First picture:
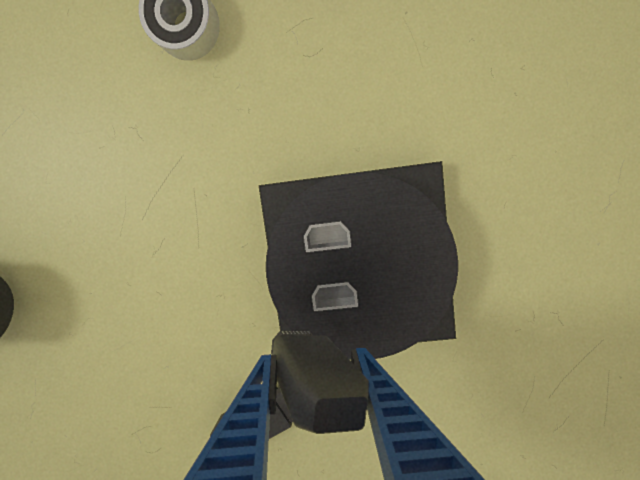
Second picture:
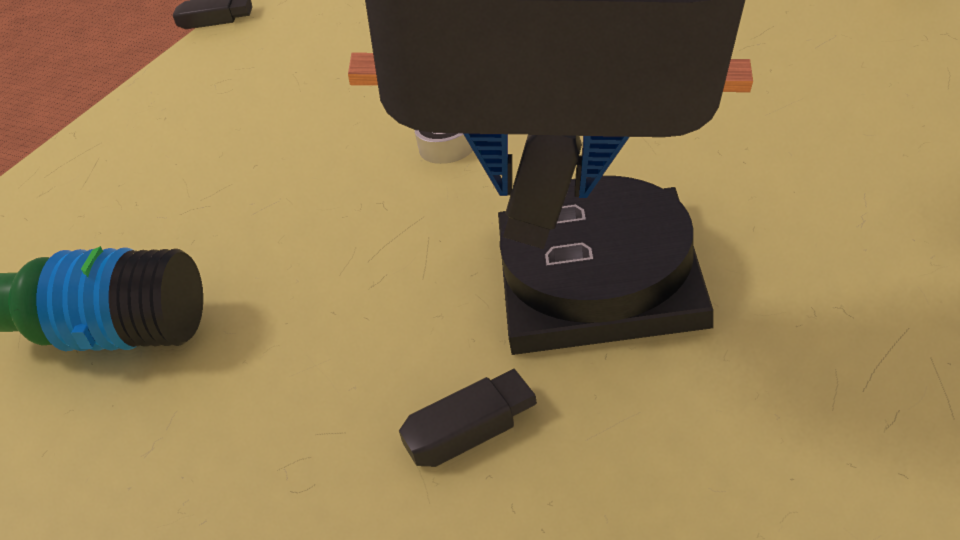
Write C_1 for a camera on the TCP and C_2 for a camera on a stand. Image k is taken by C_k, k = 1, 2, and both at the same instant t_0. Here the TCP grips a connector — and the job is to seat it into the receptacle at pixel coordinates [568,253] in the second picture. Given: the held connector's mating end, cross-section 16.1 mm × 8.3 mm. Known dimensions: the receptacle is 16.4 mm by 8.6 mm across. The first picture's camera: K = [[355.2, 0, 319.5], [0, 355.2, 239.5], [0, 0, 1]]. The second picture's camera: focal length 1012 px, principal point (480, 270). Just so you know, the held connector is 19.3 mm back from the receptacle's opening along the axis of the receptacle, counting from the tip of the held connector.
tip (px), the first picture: (293, 341)
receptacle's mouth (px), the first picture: (334, 296)
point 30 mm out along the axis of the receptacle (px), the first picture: (332, 323)
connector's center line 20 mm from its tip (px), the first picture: (307, 363)
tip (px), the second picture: (524, 237)
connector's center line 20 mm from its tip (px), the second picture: (537, 195)
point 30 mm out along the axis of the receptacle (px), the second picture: (561, 194)
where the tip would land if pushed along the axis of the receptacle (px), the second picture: (530, 274)
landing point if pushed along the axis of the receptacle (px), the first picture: (299, 322)
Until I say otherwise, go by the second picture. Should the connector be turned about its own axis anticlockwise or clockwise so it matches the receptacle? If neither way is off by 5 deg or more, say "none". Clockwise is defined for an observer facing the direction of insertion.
anticlockwise
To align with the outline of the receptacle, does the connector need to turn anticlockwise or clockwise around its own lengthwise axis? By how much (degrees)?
14 deg anticlockwise
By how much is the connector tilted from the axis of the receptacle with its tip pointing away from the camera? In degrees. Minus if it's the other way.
-1
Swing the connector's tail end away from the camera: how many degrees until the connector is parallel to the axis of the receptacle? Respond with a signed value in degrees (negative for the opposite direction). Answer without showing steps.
-1
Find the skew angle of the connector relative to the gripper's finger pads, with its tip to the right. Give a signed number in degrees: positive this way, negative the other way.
-13
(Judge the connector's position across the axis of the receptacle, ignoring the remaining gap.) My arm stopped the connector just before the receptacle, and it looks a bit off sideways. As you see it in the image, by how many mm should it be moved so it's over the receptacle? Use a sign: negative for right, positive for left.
-16.0 mm
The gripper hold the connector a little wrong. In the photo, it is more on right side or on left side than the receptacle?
Left side
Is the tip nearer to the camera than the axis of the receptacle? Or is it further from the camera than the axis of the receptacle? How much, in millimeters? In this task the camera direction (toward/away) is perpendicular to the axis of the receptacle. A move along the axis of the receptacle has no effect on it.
9.6 mm nearer
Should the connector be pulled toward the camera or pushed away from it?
pushed
